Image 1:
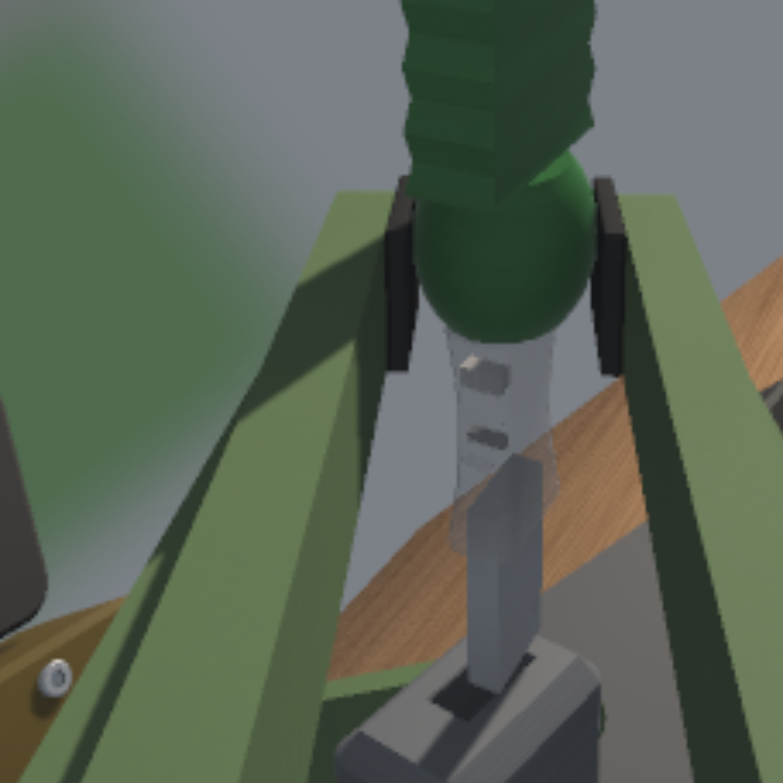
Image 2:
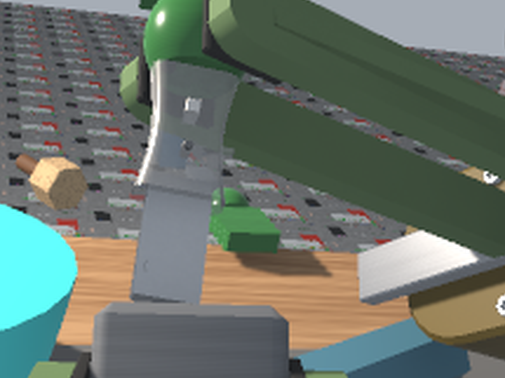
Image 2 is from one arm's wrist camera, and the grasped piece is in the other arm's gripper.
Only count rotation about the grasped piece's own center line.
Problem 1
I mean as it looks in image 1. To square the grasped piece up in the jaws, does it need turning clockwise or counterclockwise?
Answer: Counterclockwise
